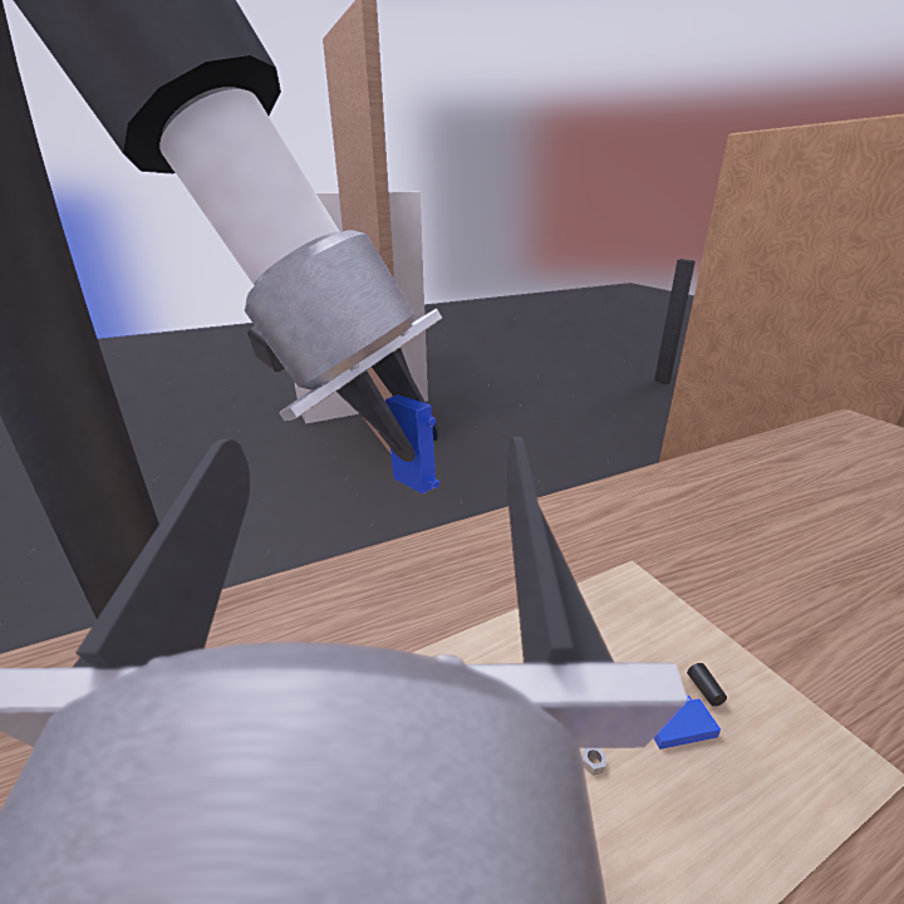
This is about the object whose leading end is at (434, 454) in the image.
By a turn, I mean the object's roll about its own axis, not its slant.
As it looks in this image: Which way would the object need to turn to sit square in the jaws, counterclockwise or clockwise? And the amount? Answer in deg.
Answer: Counterclockwise, 17°
